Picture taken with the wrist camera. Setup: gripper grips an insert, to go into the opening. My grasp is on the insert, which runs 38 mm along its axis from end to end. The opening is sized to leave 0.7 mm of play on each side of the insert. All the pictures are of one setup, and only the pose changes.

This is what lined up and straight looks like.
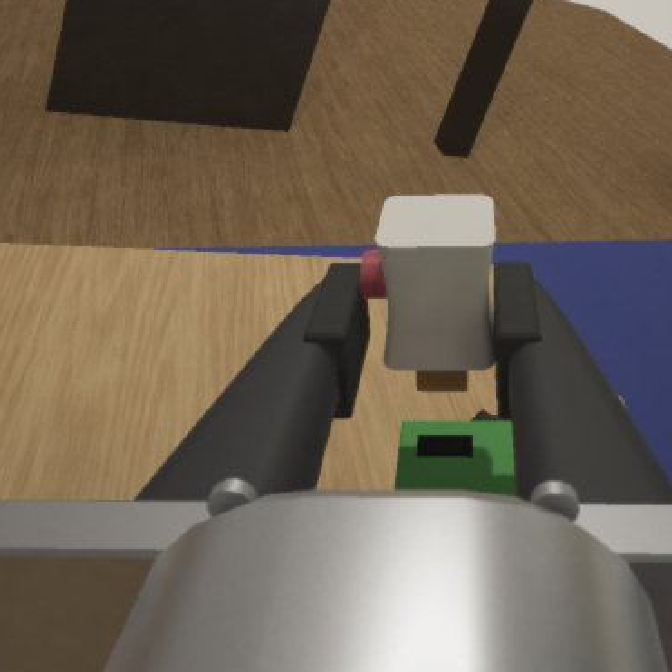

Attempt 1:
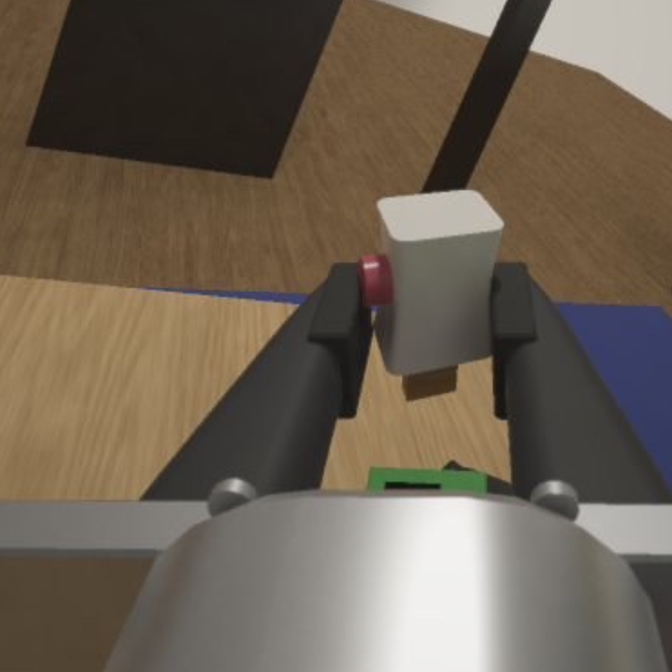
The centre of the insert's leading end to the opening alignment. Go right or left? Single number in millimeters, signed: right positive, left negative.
-3

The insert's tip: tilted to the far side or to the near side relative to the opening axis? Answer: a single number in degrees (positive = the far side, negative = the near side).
0

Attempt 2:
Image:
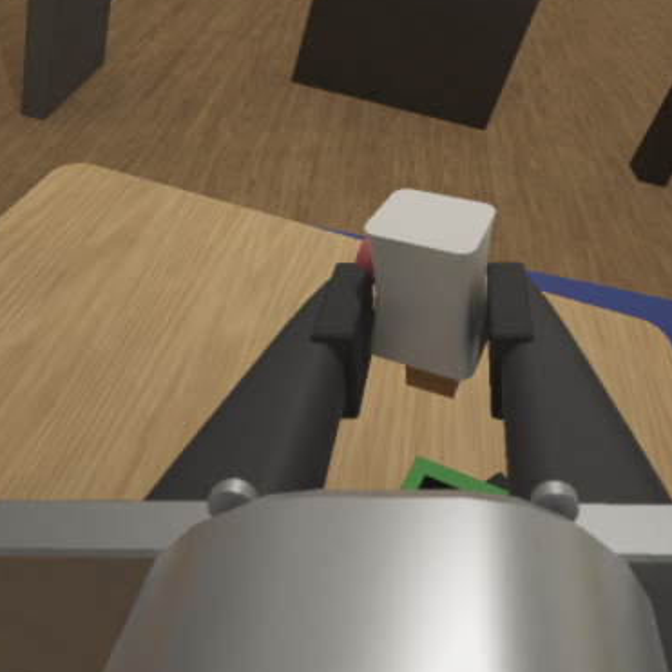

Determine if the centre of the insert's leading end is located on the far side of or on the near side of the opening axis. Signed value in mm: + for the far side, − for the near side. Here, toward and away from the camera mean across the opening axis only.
+1

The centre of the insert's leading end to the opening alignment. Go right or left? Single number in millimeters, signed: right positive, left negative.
+2

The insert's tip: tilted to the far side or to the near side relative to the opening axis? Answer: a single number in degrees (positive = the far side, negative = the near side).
+1

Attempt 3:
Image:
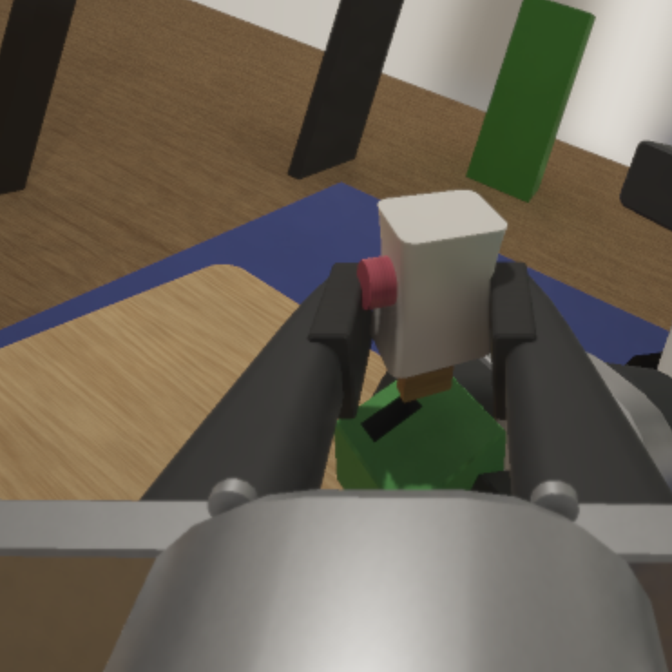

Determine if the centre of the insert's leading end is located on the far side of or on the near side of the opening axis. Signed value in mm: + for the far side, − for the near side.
+1

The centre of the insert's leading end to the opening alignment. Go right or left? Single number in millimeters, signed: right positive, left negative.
-6

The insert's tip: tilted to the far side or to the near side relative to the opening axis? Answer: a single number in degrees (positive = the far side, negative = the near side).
-7

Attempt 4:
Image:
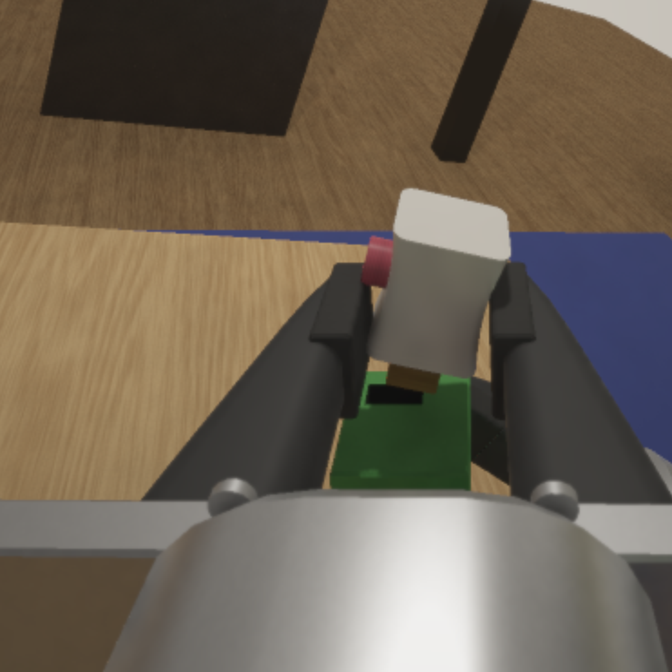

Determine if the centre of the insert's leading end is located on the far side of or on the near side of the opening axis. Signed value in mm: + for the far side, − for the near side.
-2

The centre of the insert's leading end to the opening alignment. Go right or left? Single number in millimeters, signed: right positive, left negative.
-3

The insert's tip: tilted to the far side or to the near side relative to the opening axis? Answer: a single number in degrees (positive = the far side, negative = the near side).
+3

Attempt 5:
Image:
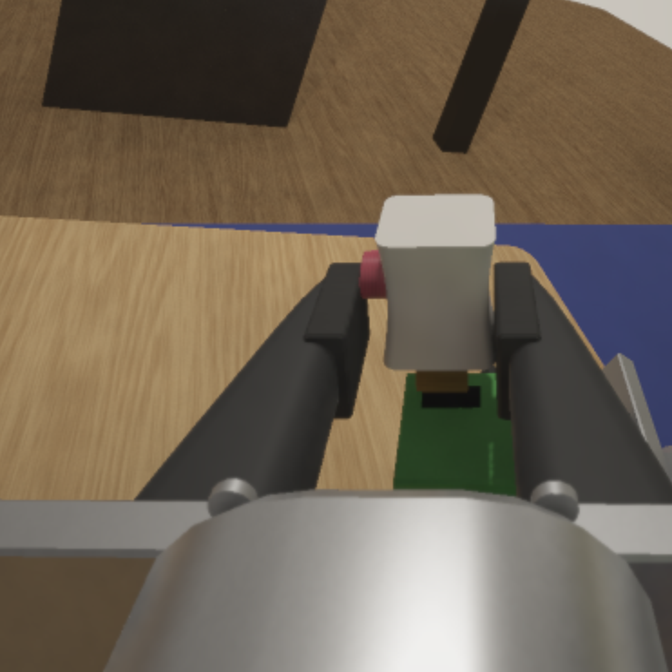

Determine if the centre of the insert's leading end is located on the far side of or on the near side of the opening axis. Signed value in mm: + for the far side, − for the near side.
+2

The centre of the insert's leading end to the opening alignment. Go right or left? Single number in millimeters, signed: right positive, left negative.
+2

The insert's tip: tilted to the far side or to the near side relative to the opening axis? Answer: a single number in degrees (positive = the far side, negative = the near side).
0

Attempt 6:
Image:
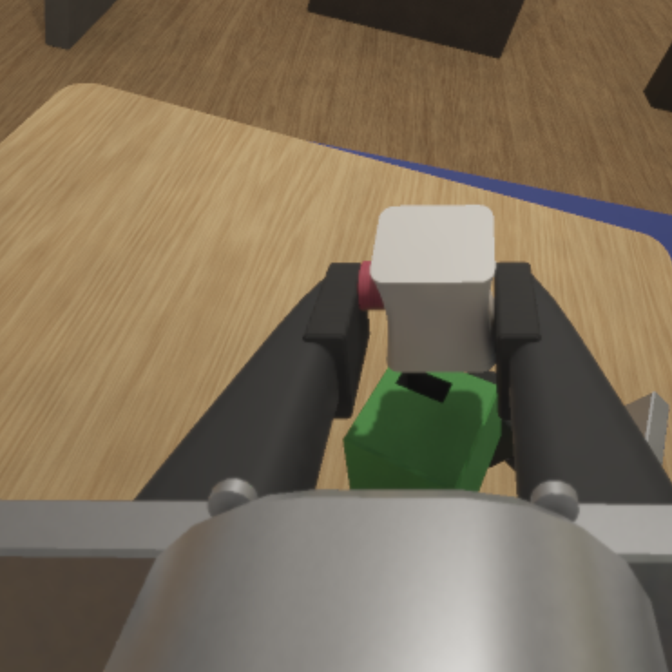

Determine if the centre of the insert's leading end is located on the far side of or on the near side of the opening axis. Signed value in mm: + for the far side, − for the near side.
-3

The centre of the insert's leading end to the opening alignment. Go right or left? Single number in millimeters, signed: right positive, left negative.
-5

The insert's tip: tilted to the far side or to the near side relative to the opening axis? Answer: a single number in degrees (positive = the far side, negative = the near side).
+9
